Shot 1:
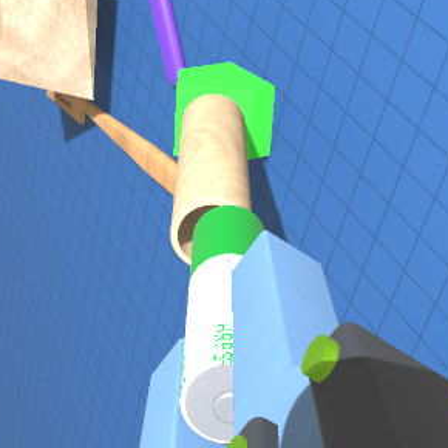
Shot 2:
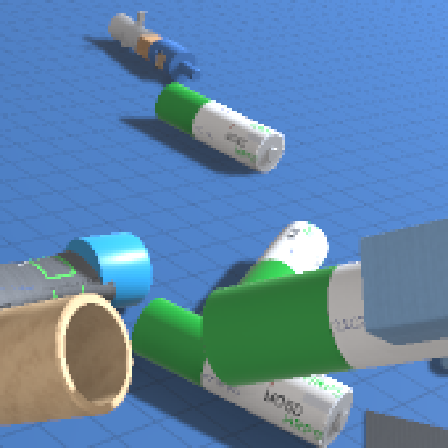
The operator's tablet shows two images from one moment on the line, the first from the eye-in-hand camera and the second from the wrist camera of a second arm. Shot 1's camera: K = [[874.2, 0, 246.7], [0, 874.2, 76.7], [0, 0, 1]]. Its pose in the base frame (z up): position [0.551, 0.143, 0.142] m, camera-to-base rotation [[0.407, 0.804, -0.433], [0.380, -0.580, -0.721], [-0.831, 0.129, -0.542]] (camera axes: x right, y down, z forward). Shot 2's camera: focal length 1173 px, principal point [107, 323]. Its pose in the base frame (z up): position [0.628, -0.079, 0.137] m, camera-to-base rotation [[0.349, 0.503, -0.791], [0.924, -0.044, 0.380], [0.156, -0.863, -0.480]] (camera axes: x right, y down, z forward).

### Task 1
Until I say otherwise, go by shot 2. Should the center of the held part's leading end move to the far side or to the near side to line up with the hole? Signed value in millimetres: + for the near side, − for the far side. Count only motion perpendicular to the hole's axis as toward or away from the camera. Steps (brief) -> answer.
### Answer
Shot 2: tip at [225, 338], hole at [97, 353]
Shot 1: tip at [229, 237], hole at [211, 235]
Let g be the gap along the axis, d the offset away from shot 2's camera, and s the offset downward in shot 2
s ≈ 0.5 mm
In shot 2 it looks 18.7 mm out along the axis: 0.79 g + 0.61 d = 18.7
In shot 1 it looks 0.3 mm out along the axis: 0.49 g - 0.83 d + 0.27 s = 0.3
Solving: g = 16.4 mm, d = 9.5 mm
Final answer: 9.5

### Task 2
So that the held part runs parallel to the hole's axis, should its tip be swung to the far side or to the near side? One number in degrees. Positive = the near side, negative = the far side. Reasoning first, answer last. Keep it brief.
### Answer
If it were straight, the held part would be seen about 58° from end-on
It's seen about 60° from end-on
Its tail end leans 60 - 58 = 2° to the far side, so its tip points to the near side
Final answer: -2
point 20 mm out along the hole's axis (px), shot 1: [211, 287]
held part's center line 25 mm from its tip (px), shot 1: [229, 307]
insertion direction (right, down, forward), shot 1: [-0.03, -0.33, 0.94]
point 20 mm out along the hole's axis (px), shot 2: [212, 336]
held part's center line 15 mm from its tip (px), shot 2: [320, 322]
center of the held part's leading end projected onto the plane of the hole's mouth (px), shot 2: [135, 351]
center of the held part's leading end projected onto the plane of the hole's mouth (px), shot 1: [228, 199]
